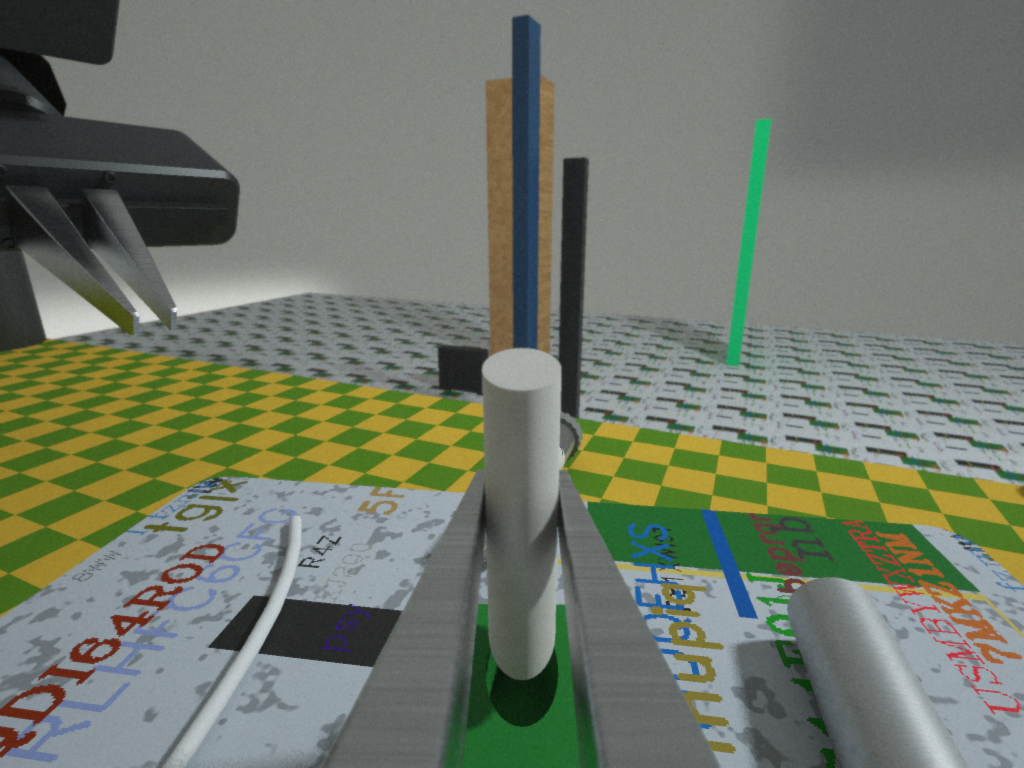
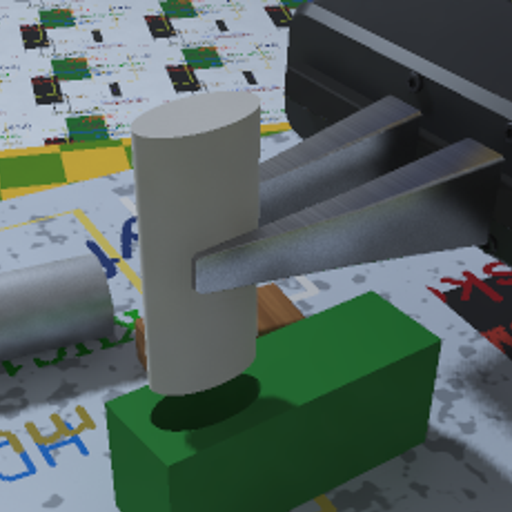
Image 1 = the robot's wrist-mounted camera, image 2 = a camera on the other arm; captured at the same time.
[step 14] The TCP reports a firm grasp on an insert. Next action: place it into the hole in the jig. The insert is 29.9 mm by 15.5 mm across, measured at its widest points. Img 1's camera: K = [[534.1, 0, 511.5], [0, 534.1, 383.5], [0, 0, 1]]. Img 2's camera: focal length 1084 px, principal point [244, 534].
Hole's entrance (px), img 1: [521, 666]
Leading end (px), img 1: [521, 627]
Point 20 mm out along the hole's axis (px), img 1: [522, 596]
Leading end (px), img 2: [203, 367]
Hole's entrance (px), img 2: [206, 401]
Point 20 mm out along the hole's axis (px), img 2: [205, 335]
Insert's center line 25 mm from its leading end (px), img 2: [200, 279]
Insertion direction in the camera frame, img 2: [-0.01, 0.70, 0.72]
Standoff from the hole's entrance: 10.8 mm
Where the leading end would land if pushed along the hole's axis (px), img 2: [204, 402]
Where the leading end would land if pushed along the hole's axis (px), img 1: [521, 663]

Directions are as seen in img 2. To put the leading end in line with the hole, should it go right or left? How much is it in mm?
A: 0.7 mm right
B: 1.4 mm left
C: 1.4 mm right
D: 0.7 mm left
A

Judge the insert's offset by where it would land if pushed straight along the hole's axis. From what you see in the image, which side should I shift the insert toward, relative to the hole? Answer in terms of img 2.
The right

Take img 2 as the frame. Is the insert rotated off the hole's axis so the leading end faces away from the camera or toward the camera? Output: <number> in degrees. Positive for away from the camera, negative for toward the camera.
0
